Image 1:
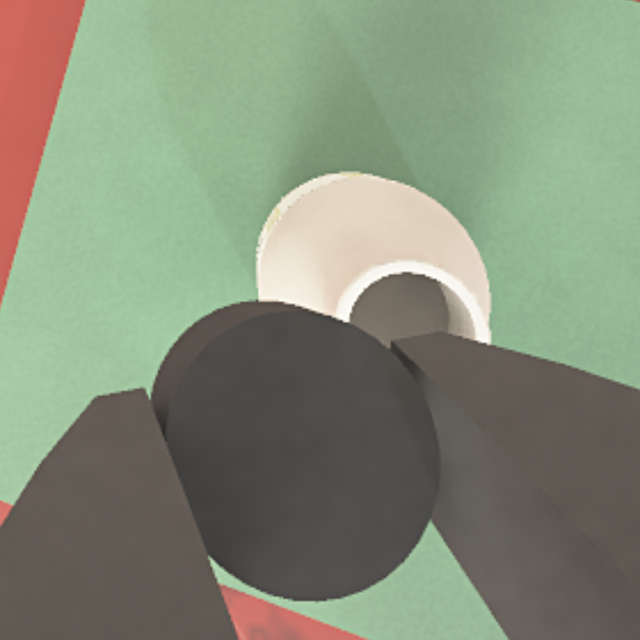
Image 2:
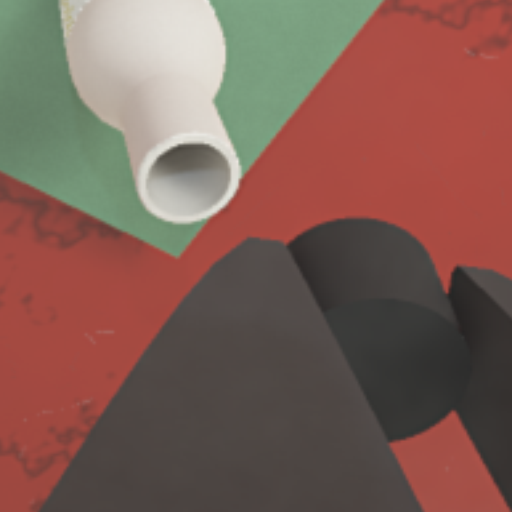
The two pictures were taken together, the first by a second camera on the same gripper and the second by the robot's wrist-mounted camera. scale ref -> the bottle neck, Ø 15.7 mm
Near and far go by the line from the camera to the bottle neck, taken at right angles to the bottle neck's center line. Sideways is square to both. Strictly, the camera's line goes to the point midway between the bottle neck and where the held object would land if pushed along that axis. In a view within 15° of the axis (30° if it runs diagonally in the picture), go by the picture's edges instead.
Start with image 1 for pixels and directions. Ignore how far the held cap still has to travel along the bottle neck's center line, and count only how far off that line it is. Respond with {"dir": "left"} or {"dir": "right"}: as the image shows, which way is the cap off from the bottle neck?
{"dir": "left"}

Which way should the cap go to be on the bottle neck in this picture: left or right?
right

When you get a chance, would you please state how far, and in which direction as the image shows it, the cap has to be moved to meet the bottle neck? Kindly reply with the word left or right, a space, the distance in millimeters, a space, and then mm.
right 15 mm

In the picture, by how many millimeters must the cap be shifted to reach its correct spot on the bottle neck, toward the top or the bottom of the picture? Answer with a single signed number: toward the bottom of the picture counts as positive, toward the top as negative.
-4 mm

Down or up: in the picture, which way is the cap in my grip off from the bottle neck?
down

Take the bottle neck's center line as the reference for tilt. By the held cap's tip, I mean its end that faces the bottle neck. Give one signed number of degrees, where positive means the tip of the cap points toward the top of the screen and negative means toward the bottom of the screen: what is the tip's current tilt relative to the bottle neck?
-3.5

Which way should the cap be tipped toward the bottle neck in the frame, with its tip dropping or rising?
rising

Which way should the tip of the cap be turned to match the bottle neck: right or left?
Right

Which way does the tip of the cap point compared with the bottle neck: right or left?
Left
